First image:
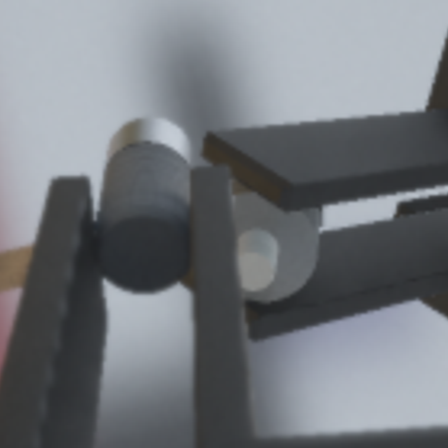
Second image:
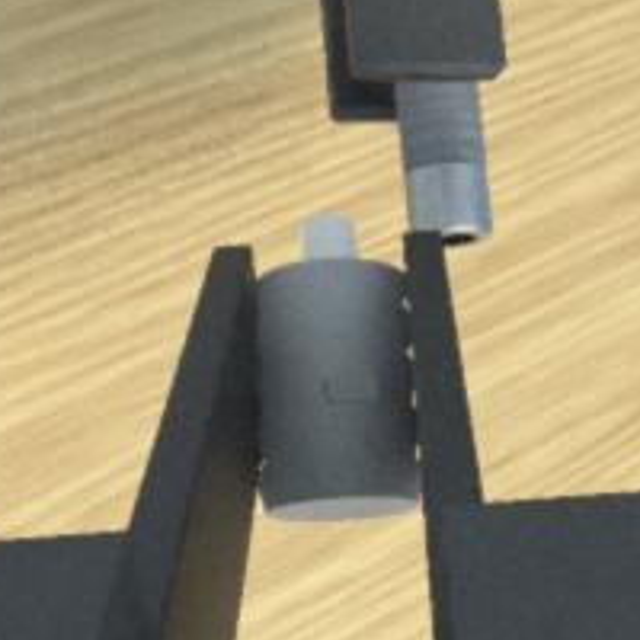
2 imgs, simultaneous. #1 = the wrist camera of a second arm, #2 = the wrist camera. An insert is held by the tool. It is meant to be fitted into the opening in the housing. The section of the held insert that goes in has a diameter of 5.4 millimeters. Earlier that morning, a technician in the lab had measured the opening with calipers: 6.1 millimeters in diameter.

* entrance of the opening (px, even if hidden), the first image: (149, 156)
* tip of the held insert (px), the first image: (252, 271)
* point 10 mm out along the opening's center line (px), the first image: (151, 124)
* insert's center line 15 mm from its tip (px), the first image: (262, 222)
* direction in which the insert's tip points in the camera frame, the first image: [-0.11, 0.42, -0.90]
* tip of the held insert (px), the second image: (327, 223)
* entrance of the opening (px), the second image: (451, 240)
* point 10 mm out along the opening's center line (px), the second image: (460, 327)
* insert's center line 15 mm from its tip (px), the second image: (335, 368)
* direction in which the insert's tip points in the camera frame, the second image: [-0.07, -0.94, 0.33]
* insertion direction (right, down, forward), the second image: [-0.09, -0.98, 0.19]
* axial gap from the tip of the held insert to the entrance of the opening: 0.5 mm
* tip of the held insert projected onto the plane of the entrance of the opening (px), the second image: (327, 218)
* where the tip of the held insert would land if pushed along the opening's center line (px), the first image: (252, 273)
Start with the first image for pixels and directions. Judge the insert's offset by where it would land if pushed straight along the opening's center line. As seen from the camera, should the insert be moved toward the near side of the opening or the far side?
near
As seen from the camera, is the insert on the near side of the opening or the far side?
far
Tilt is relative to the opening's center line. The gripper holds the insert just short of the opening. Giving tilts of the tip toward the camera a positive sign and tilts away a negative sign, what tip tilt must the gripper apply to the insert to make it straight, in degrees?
-3°
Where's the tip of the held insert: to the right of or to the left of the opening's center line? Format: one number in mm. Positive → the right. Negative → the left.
11.3
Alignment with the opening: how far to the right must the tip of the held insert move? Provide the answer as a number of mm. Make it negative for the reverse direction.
-11.3
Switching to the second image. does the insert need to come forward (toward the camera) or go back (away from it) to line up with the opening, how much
back, 14.5 mm
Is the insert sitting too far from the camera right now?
No
